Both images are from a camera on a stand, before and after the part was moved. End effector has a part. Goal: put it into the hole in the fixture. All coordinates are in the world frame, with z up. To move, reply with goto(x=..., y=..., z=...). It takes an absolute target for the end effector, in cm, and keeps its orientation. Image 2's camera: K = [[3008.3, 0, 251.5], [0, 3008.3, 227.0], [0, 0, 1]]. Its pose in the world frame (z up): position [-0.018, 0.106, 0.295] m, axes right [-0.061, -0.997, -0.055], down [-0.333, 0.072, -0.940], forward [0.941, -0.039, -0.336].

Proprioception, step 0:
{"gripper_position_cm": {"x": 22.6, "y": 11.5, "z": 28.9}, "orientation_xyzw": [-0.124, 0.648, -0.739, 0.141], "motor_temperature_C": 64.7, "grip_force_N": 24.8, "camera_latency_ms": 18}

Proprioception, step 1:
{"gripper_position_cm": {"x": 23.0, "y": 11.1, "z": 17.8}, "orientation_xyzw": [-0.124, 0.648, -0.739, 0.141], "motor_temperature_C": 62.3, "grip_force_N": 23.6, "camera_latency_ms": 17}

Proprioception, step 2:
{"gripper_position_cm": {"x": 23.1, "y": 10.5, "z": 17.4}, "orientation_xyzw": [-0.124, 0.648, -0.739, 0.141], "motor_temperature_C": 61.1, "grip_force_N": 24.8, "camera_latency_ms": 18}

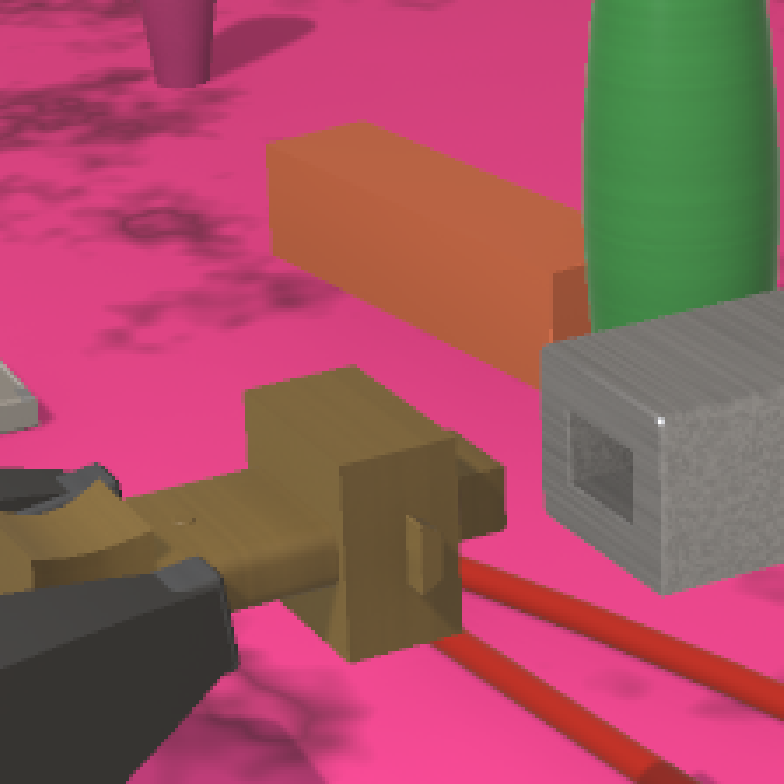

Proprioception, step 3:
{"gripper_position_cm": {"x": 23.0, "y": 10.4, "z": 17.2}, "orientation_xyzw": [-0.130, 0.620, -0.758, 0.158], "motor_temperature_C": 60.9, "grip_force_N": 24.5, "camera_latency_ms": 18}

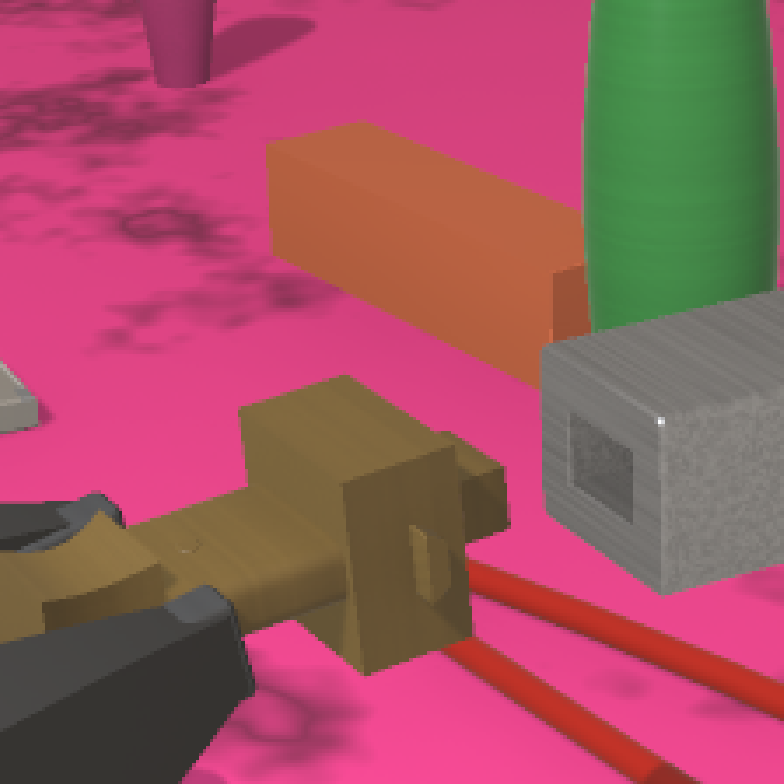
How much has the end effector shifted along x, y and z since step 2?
{"x": -0.1, "y": -0.1, "z": -0.2}

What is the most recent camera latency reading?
18 ms
